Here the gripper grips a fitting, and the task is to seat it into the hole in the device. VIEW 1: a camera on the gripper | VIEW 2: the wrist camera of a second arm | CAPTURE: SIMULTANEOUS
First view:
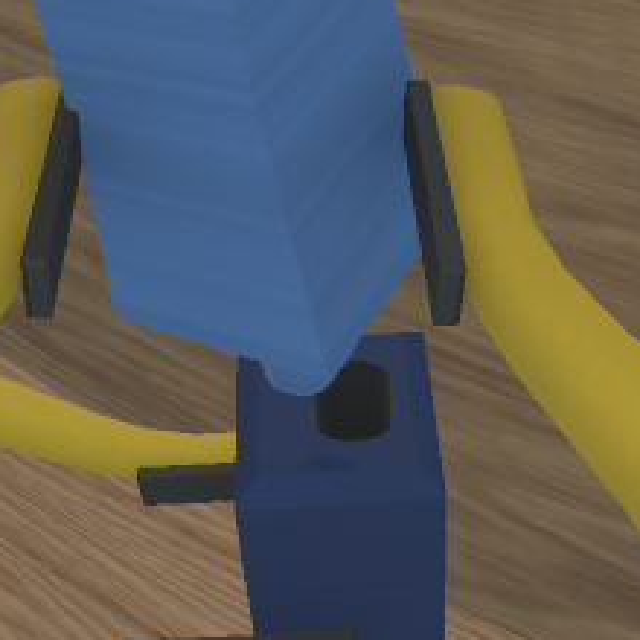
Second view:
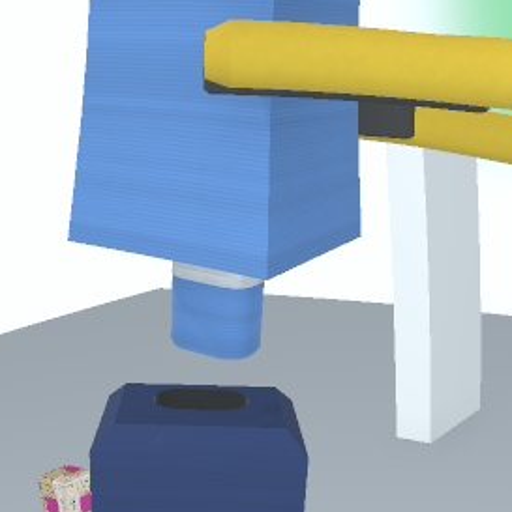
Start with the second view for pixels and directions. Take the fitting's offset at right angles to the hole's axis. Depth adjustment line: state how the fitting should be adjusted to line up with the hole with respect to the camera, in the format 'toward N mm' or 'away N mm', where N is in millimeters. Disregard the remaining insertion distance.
away 3.5 mm
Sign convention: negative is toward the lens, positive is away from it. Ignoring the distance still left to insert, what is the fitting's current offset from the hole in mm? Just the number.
-3.5
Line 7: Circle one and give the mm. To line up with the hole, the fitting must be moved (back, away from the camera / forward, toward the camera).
Back, away from the camera, 3.5 mm
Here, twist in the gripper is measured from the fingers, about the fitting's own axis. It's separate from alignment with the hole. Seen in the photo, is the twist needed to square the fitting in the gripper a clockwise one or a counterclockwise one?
It's a counterclockwise twist.
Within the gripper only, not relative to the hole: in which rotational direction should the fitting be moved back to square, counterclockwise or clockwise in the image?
Counterclockwise
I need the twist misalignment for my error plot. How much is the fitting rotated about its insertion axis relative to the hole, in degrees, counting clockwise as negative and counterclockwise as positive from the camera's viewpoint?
-32°
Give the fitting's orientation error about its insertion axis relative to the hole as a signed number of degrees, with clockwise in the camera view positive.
32°
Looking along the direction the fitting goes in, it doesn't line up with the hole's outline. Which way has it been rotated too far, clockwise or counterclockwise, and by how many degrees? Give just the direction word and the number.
clockwise 32
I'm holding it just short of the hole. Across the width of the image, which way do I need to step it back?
To the left.
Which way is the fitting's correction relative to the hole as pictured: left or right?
Left
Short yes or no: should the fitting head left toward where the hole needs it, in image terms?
Yes
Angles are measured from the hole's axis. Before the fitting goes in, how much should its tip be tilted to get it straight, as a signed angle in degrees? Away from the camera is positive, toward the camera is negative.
-7°
